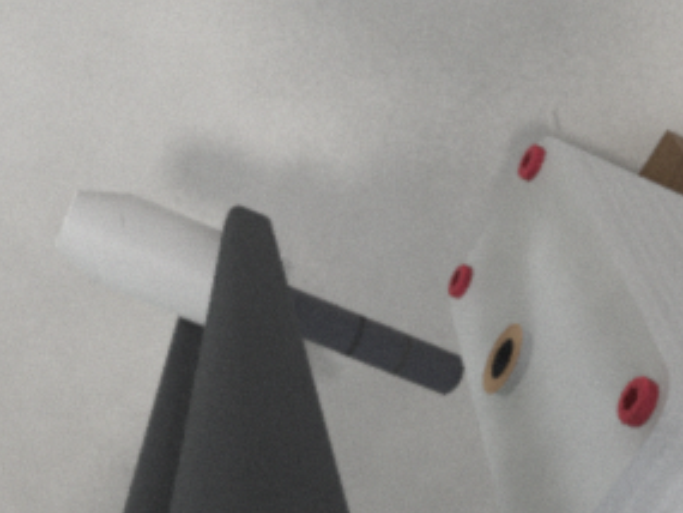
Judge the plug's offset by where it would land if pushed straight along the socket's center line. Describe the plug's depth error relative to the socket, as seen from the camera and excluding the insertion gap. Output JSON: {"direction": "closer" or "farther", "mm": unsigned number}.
{"direction": "closer", "mm": 10.4}

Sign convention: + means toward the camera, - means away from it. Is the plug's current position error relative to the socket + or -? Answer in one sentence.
The error is +.

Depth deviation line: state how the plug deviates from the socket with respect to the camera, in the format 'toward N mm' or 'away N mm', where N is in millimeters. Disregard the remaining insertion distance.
toward 10.4 mm

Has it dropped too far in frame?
Yes

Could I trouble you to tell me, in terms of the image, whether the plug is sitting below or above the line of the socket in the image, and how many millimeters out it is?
Below, 5.2 mm

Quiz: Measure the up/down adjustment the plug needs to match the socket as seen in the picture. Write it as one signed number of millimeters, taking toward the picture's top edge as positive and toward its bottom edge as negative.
+5.2 mm
